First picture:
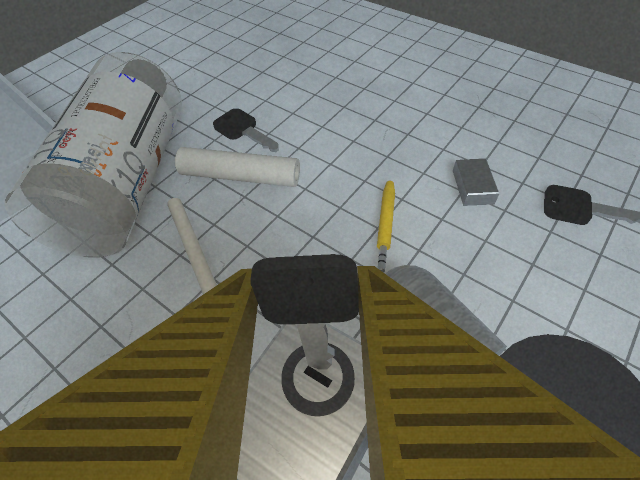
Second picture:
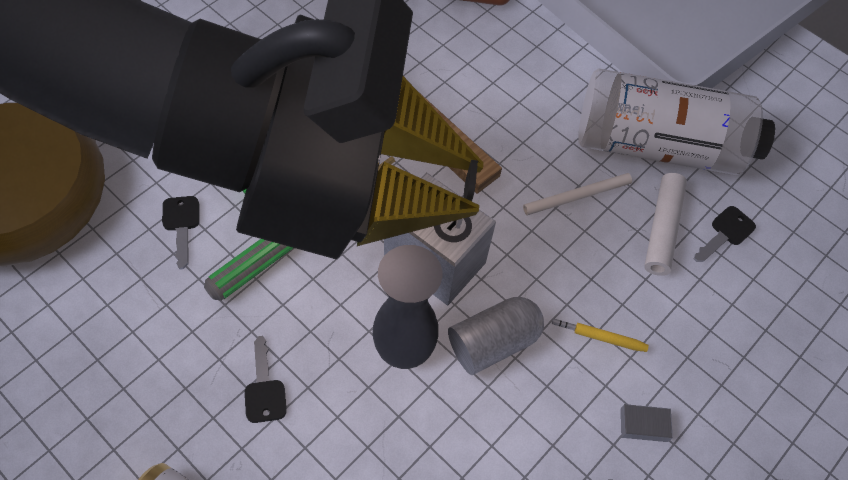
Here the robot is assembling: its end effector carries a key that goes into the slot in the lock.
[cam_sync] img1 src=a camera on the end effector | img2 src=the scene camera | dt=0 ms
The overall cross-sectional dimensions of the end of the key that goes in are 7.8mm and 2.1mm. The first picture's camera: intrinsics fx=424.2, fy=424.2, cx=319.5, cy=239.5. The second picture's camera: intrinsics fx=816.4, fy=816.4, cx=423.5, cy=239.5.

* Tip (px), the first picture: (323, 365)
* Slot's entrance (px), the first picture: (317, 376)
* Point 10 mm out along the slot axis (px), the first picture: (316, 364)
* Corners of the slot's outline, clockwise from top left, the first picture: (308, 365), (332, 380), (327, 388), (303, 372)
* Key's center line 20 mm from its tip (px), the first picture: (315, 331)
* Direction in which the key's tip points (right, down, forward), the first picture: [0.09, 0.64, 0.76]
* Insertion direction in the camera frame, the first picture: [0.04, 0.59, 0.81]
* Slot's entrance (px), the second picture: (453, 224)
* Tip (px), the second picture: (457, 226)
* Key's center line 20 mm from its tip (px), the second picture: (463, 205)
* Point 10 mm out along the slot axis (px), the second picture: (454, 215)
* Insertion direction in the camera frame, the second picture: [-0.05, 0.48, 0.88]
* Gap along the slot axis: 1 mm
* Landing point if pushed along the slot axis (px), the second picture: (457, 227)
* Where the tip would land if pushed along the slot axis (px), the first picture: (323, 367)

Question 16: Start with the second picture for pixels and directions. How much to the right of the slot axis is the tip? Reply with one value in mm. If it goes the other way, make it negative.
3

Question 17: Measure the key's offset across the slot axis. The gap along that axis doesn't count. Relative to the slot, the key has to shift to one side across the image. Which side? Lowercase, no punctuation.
left

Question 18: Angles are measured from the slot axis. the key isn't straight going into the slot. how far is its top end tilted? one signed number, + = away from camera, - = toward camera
+3°

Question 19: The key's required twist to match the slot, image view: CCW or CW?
CW

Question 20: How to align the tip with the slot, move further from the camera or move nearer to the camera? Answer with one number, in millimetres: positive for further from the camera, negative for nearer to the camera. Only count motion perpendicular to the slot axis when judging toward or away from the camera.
1

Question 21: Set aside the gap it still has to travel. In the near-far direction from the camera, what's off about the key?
It's too near the camera.

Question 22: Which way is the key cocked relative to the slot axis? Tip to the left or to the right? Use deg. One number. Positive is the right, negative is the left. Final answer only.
-4

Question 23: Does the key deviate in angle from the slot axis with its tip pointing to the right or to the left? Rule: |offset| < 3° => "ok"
Left

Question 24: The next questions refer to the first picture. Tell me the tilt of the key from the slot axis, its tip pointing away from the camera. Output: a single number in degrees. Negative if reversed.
-4
